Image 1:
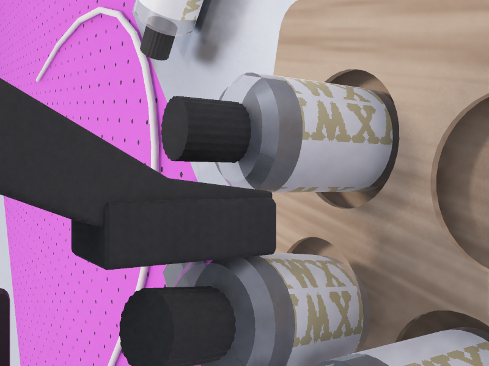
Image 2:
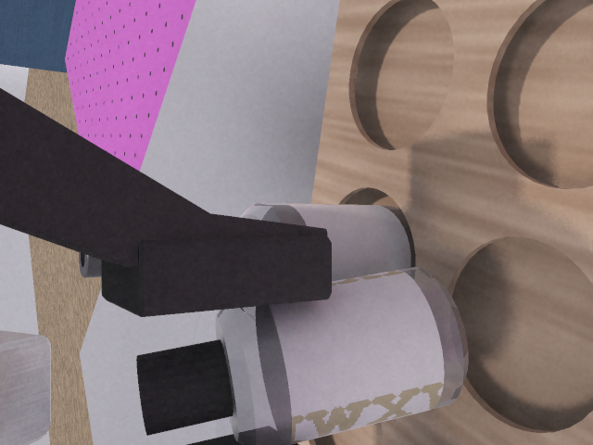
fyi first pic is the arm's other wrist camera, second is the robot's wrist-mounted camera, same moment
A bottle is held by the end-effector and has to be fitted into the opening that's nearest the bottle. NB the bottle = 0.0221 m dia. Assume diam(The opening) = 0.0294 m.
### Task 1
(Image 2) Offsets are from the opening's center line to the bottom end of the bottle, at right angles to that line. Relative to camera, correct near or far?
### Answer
Near
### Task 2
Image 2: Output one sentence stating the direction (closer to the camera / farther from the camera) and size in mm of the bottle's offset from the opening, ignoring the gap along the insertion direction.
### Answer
The bottle is 10.0 mm farther from the camera.
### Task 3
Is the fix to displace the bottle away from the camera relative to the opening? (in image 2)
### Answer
No
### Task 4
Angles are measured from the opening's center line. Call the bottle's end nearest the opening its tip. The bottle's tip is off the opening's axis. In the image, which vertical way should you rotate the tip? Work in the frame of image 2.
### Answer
Down
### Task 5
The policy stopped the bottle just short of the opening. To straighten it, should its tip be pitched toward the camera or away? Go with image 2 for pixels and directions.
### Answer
Its tip should be pitched away from the camera.
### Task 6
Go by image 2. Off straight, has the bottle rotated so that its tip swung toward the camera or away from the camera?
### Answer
Toward the camera
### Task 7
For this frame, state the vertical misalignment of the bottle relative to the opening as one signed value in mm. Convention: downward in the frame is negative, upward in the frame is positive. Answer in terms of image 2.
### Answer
+1.9 mm
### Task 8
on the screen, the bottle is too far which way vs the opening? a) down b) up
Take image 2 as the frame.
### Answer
b
